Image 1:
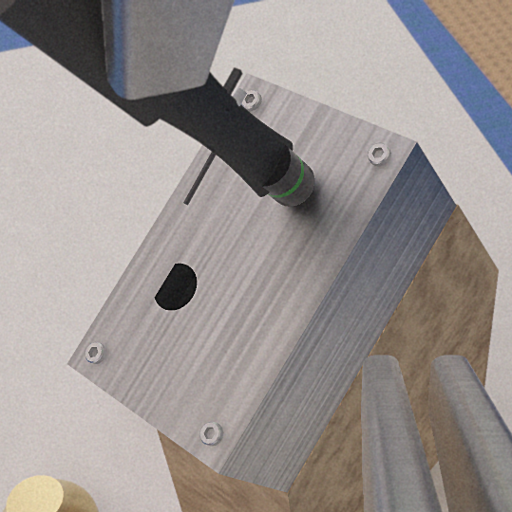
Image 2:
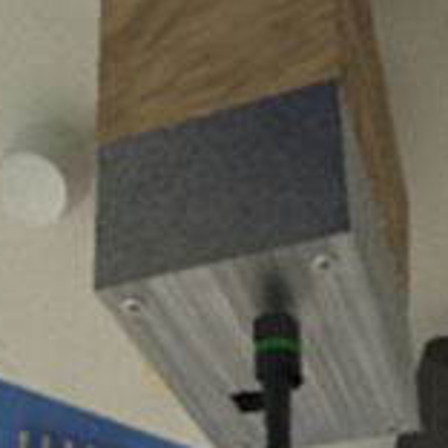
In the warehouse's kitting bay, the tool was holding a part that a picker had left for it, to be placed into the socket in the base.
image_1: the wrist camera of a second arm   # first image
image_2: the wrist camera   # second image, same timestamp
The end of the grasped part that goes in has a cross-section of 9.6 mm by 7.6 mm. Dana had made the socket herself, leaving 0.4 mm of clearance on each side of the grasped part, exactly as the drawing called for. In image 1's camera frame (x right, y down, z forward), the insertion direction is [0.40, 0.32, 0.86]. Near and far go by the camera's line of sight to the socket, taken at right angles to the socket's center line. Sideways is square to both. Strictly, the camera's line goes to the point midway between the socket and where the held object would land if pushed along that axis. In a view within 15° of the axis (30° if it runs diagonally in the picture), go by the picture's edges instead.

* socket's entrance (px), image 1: (175, 286)
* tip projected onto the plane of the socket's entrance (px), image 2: (273, 315)
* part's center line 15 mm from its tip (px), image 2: (277, 400)
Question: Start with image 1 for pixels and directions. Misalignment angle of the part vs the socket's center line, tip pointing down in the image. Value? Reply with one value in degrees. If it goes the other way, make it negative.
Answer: -3.1
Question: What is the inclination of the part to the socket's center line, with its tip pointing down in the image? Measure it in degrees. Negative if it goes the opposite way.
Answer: -3.1
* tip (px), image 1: (294, 184)
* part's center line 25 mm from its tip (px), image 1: (233, 133)
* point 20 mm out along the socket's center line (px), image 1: (121, 254)
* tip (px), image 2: (273, 325)
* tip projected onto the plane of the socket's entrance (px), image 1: (298, 189)
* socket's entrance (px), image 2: (249, 402)
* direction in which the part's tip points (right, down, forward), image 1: [0.44, 0.28, 0.85]
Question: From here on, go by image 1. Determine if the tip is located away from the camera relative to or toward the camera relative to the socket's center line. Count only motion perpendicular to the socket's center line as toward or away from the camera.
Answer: toward
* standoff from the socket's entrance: 2.1 mm
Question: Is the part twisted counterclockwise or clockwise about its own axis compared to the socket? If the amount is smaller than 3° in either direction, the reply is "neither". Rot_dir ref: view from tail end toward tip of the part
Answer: neither
